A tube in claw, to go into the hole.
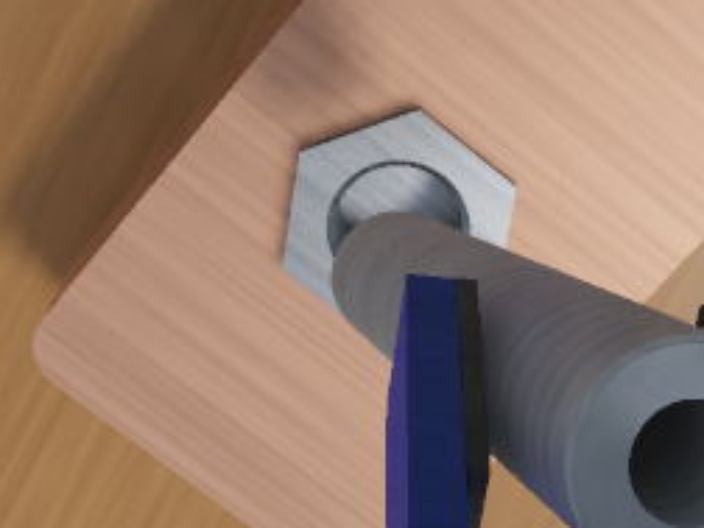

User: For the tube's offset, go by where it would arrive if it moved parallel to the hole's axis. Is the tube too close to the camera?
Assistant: Yes.
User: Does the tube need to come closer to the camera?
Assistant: No.
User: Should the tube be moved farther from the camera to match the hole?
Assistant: Yes
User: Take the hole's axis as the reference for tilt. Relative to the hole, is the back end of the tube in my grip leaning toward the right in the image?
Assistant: Yes
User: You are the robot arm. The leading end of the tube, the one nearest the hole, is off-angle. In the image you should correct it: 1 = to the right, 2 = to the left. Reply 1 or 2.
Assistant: 1
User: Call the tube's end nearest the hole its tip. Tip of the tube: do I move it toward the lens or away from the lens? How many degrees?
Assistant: Toward the lens, 15.3°
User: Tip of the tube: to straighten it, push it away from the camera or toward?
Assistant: Toward
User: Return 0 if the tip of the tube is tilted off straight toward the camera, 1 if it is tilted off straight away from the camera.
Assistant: 1
